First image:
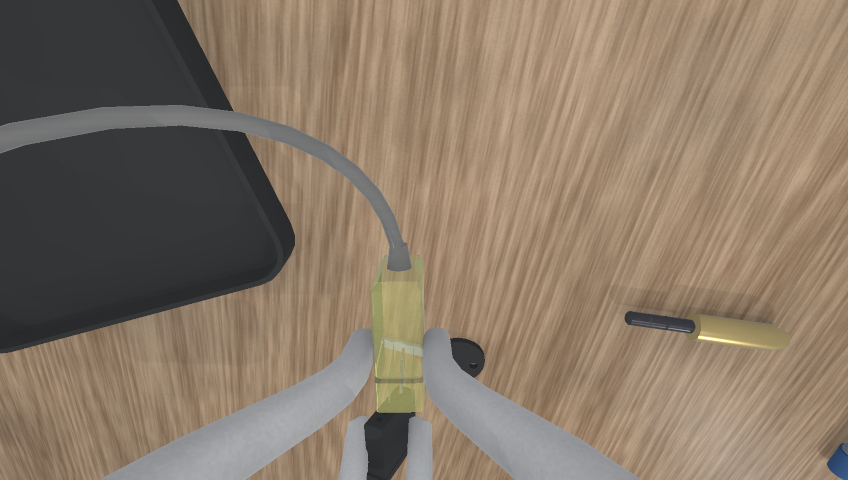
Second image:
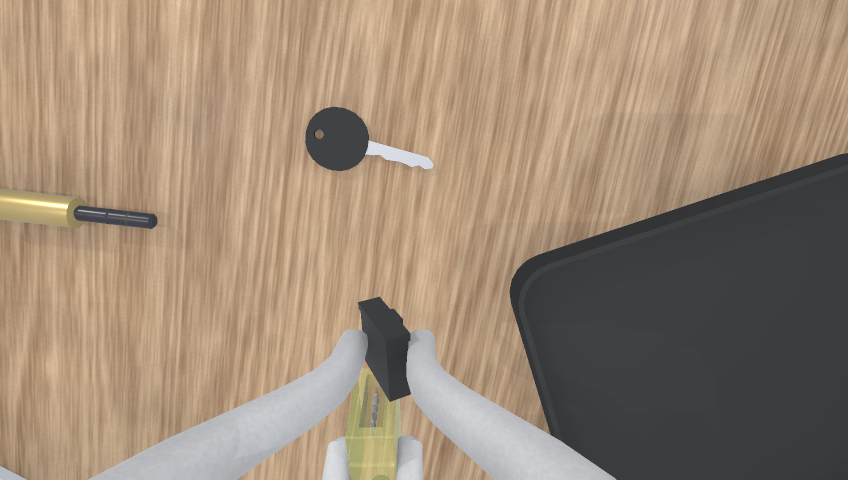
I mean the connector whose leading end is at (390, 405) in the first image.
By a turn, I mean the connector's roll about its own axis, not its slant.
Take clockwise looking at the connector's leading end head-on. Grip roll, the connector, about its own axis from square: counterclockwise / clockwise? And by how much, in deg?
clockwise, 26°
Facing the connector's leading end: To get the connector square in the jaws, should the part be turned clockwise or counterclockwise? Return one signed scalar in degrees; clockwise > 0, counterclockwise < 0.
-26
